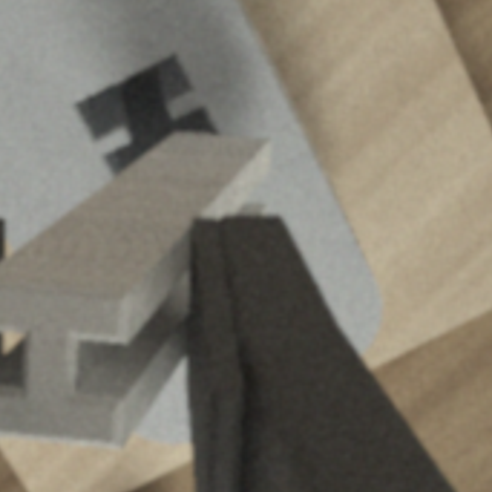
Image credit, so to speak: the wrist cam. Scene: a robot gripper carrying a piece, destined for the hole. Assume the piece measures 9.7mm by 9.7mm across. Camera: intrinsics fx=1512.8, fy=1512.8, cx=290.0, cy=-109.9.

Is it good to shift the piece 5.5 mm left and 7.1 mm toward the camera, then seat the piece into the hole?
Not yet. Tilt the piece's rear end 13.9 degrees right and 23.1 degrees away from the camera, pivoting on its tip. Twist it 27.1 degrees counterclockwise, as seen from its rear end. Then make that move, and slide it straight in.
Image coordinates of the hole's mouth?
(148, 123)
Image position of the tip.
(222, 182)
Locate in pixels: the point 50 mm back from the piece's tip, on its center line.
(88, 322)
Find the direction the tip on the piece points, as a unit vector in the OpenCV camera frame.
[0.14, 0.00, 0.99]
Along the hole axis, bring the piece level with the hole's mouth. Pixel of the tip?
(217, 168)
